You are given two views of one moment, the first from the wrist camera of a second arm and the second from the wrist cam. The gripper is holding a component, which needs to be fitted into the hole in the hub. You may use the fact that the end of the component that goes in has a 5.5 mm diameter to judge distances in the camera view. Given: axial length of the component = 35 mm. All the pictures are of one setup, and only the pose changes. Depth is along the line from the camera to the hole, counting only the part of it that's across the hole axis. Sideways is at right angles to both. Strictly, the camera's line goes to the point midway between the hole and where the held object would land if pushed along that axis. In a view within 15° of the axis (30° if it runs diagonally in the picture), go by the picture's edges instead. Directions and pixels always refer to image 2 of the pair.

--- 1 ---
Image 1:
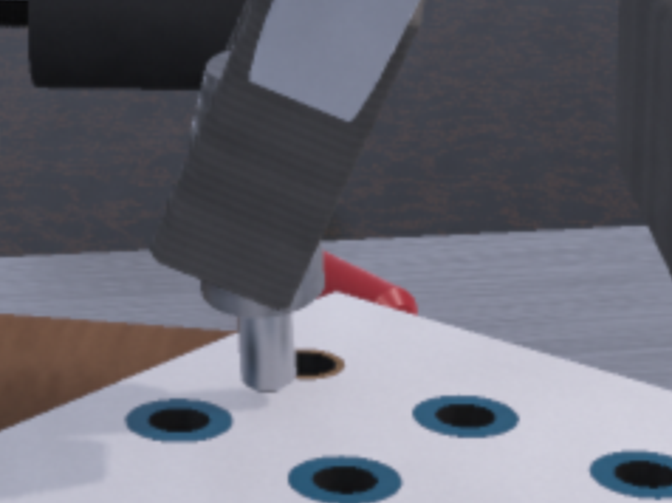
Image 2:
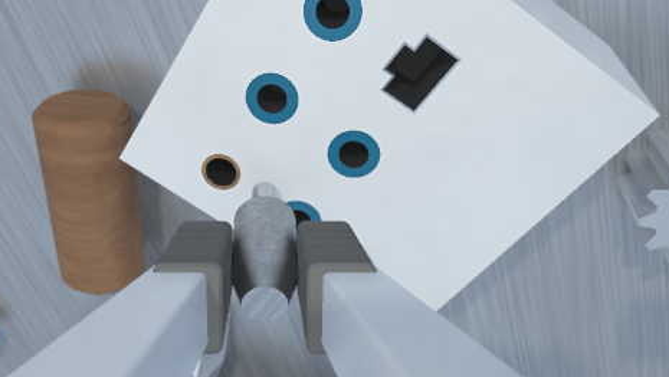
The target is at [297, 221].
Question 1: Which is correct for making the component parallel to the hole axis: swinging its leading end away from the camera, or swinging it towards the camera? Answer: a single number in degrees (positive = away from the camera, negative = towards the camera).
1
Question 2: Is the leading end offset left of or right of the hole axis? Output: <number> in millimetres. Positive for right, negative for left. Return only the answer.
-9
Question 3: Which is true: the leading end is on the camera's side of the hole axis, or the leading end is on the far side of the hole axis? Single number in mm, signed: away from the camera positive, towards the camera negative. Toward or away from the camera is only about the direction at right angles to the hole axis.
-6
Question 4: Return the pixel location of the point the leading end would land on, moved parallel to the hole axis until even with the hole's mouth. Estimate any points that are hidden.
[266, 186]
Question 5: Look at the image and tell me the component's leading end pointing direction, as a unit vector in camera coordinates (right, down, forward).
[0.00, -0.62, 0.79]

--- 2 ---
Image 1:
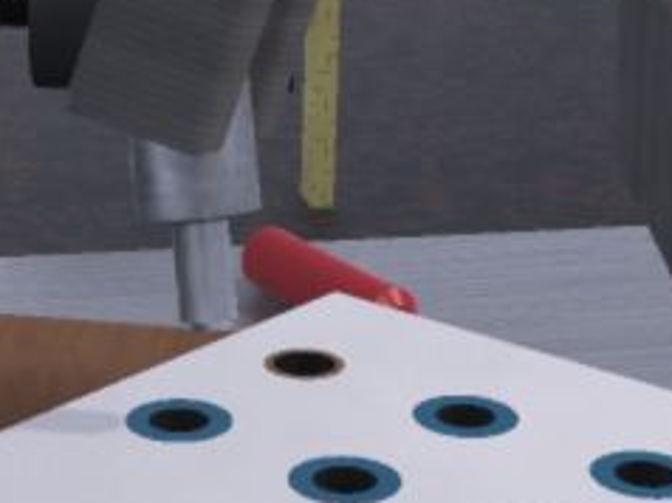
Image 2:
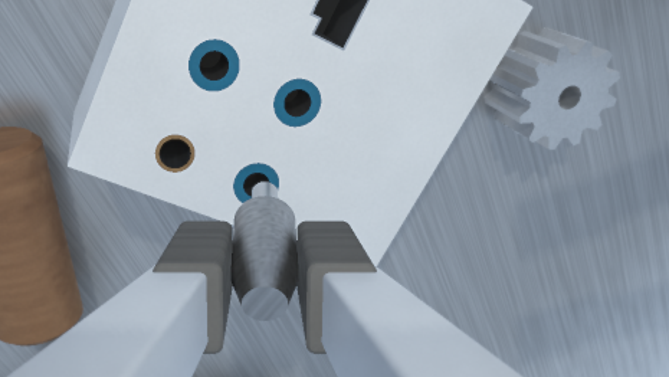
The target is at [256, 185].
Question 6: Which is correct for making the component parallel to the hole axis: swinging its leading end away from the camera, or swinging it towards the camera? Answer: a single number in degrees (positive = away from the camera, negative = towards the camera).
4
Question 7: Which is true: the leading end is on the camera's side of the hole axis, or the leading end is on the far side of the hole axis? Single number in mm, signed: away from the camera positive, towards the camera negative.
-3
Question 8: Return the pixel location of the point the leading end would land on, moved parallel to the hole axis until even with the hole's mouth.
[255, 173]
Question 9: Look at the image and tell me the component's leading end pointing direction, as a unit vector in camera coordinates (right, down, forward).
[0.00, -0.62, 0.79]

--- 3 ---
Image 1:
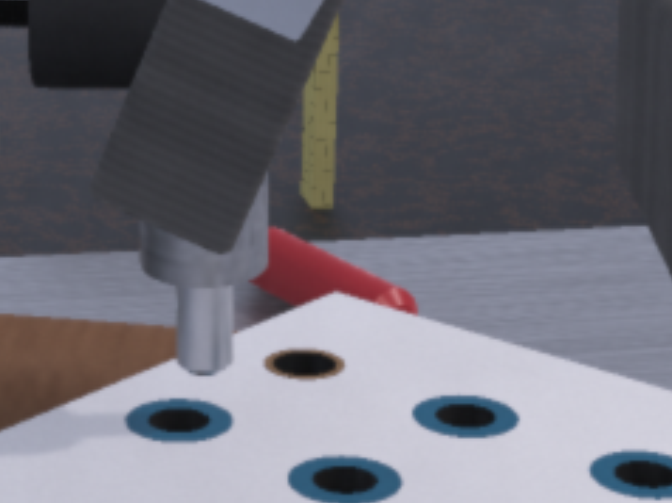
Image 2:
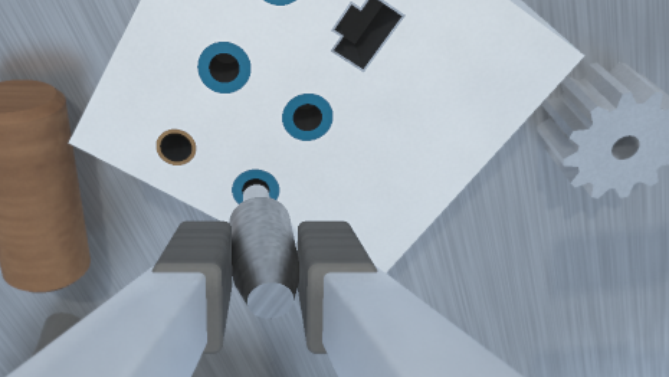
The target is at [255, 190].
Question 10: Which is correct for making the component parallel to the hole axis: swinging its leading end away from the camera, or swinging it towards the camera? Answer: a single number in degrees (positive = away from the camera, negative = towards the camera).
0
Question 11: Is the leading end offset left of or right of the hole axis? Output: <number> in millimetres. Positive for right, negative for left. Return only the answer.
0
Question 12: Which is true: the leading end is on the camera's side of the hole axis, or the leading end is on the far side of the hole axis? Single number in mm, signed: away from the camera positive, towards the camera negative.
-2
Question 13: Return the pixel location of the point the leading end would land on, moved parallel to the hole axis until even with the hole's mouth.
[256, 180]
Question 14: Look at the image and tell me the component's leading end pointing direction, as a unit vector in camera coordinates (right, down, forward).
[-0.08, -0.58, 0.81]

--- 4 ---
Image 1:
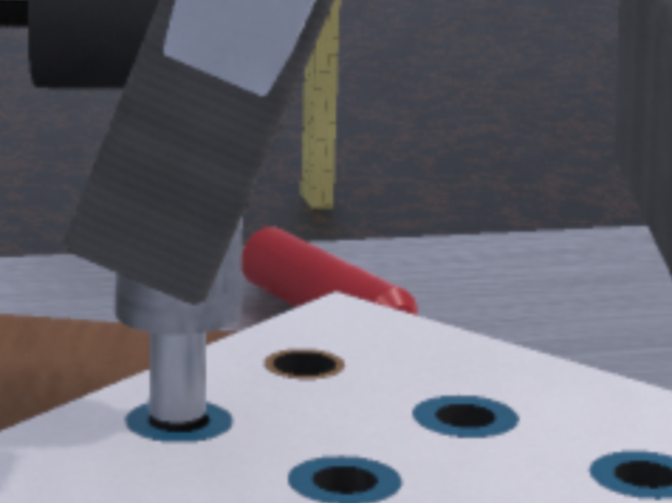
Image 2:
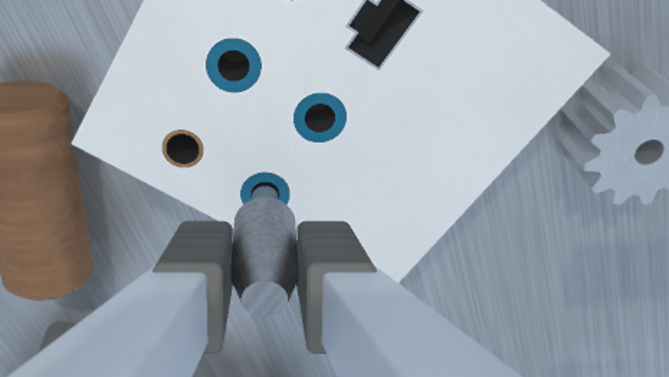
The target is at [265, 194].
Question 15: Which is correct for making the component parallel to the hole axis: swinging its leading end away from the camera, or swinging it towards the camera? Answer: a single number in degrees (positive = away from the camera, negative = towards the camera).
0
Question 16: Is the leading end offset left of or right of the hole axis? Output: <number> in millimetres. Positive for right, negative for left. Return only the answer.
0
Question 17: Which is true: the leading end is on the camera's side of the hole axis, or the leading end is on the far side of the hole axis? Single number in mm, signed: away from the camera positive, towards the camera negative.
0
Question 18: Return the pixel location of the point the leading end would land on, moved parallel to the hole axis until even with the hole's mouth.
[264, 195]
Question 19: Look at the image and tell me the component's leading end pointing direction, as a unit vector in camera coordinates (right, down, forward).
[0.00, -0.57, 0.82]
